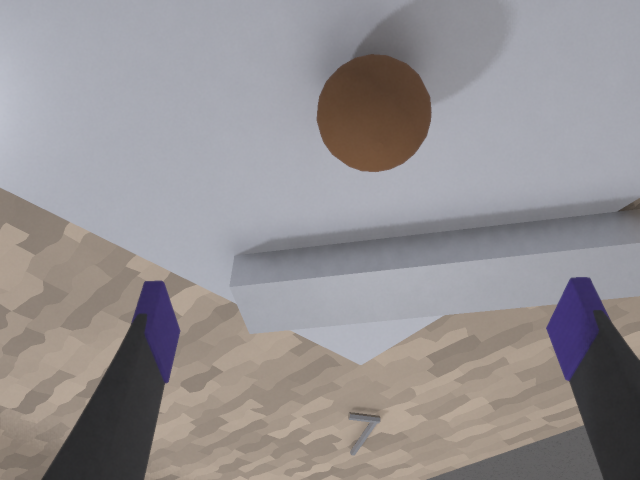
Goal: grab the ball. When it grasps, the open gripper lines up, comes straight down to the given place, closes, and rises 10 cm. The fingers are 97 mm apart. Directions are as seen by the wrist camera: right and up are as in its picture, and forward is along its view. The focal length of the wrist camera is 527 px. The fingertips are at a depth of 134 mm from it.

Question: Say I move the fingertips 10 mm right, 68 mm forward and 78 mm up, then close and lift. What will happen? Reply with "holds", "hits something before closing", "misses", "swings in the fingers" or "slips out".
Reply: holds

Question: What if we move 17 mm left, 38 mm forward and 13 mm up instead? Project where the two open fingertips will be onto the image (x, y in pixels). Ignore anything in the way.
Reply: (153, 250) and (451, 248)
